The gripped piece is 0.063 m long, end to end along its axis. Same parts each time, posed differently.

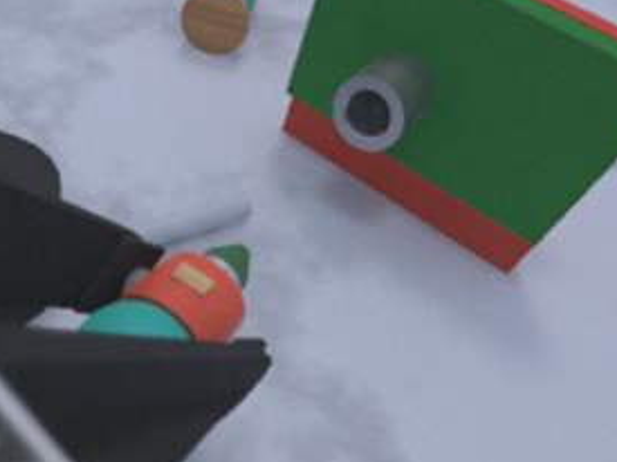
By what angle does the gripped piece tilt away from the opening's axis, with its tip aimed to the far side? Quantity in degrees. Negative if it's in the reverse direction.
5

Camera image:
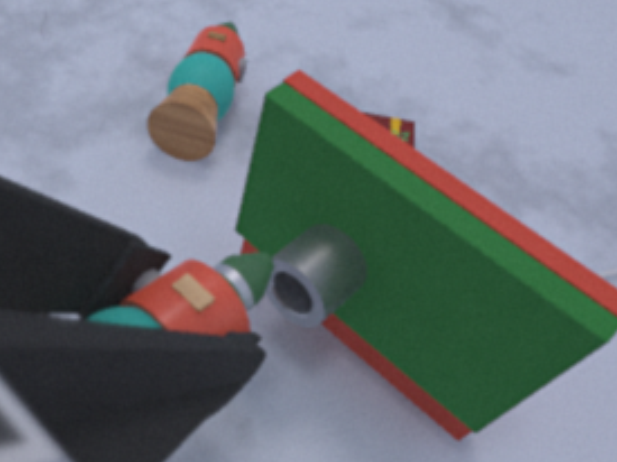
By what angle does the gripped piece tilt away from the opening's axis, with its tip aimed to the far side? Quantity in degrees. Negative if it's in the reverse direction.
0
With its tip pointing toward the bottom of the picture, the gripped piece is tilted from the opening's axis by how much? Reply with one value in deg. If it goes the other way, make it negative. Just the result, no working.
0

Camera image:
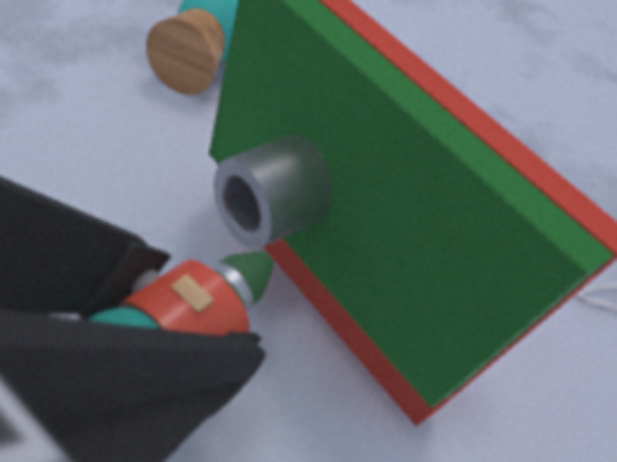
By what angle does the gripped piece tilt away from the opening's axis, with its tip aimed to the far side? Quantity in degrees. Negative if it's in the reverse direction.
2
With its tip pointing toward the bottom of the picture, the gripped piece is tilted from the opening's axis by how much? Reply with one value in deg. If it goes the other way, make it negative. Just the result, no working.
-11

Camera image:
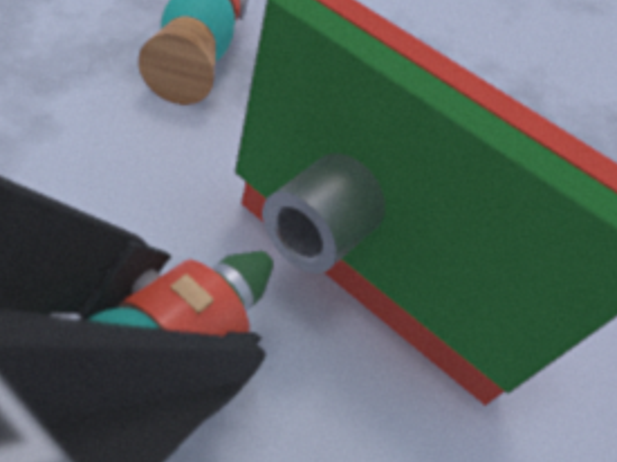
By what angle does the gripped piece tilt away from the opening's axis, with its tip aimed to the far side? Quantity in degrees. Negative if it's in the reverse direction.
0
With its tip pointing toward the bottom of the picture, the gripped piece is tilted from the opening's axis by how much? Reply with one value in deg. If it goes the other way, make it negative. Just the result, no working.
0
